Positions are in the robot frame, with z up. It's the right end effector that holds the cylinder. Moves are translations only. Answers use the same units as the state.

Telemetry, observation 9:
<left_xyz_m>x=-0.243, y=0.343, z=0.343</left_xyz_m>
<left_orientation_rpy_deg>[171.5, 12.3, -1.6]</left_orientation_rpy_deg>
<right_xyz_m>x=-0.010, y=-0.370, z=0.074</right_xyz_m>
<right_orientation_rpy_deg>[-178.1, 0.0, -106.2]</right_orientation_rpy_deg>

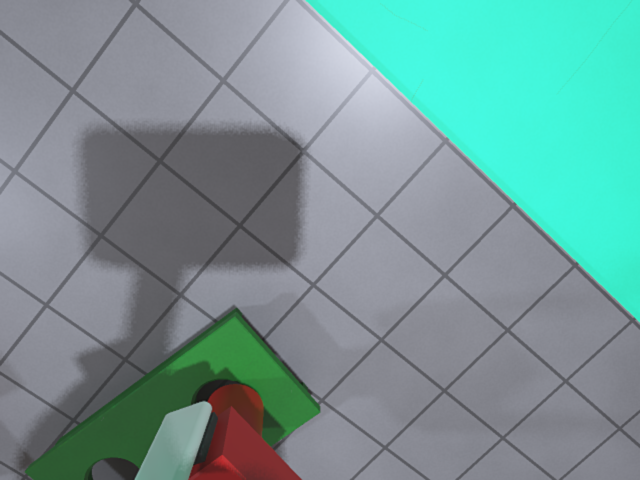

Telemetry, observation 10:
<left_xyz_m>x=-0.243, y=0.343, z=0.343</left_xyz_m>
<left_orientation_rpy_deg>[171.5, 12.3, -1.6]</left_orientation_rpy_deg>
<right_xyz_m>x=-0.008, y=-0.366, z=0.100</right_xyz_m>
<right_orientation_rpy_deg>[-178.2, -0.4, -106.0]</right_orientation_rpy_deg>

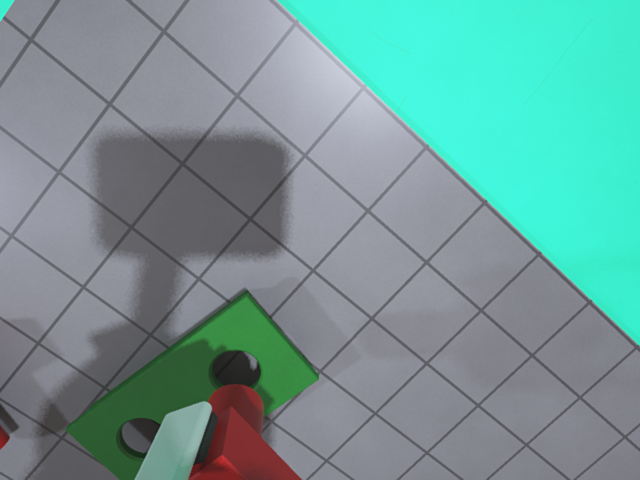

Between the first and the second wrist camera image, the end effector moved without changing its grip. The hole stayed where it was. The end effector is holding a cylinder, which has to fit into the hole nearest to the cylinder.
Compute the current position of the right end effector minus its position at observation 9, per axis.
x=0.002, y=0.004, z=0.026

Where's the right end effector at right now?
x=-0.008, y=-0.366, z=0.100
